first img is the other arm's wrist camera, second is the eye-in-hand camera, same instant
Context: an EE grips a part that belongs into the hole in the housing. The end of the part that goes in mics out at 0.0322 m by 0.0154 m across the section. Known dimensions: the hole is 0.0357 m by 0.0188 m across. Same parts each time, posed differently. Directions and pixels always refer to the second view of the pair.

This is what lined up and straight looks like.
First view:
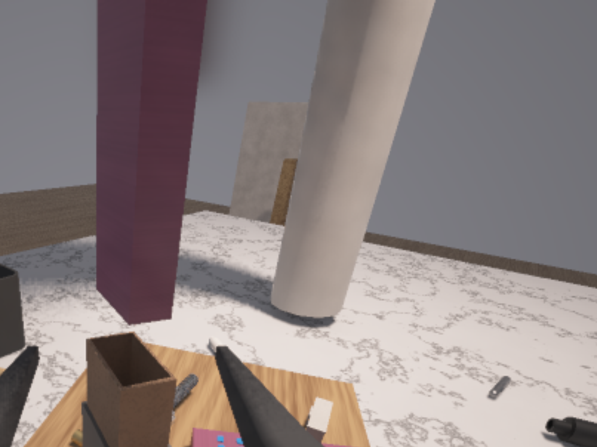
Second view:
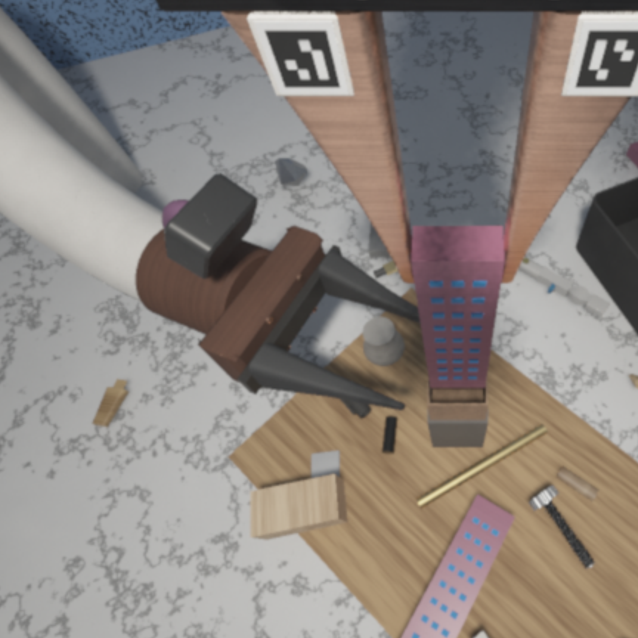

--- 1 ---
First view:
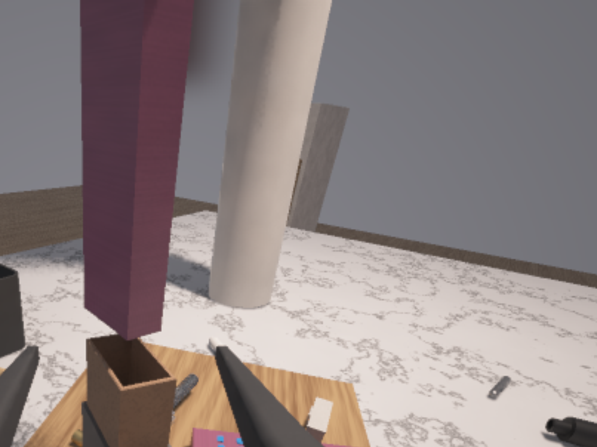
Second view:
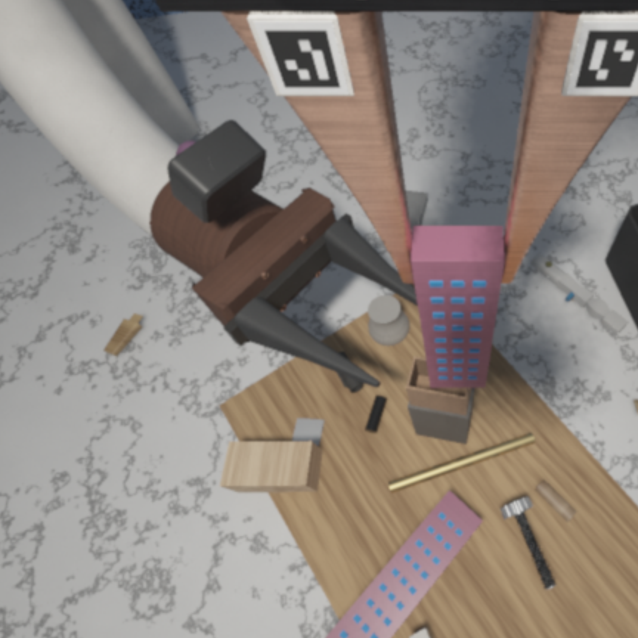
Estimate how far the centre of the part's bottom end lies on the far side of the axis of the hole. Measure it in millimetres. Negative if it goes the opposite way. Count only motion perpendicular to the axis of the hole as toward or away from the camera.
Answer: -3.9
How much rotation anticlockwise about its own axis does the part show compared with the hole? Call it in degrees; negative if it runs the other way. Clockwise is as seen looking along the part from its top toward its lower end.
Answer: 11
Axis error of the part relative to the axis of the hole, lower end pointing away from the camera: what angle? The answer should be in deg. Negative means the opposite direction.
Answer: 0
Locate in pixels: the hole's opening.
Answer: (439, 377)

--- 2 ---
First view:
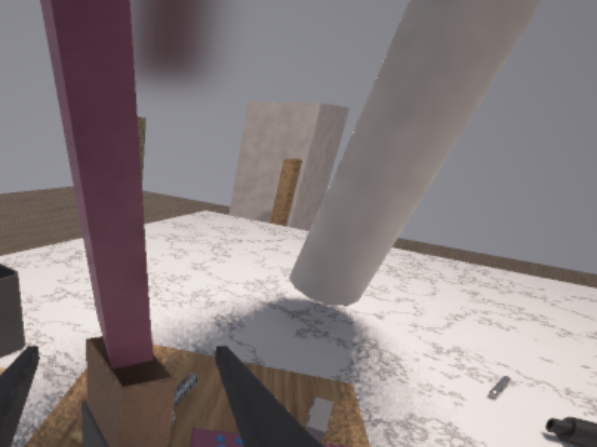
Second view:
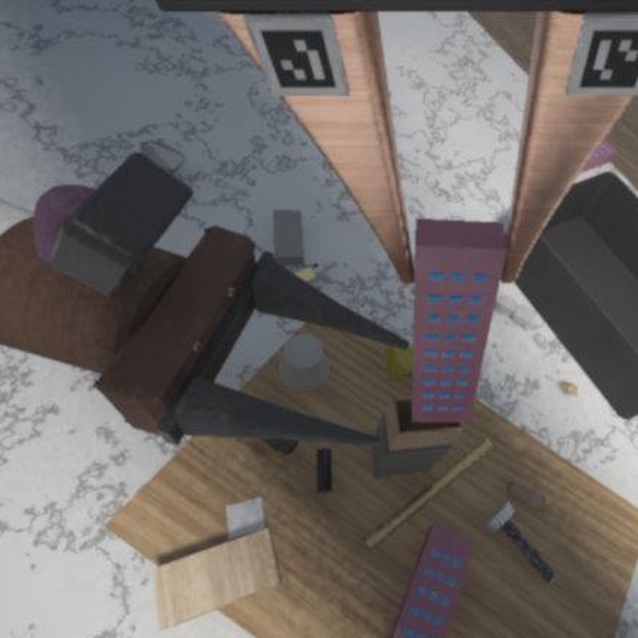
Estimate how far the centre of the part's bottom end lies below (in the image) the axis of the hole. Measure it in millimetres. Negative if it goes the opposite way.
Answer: -0.9
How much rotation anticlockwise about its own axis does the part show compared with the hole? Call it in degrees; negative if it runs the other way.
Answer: -10
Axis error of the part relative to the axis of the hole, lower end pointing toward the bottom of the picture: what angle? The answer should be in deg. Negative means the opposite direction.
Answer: 10
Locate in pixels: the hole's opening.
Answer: (428, 413)
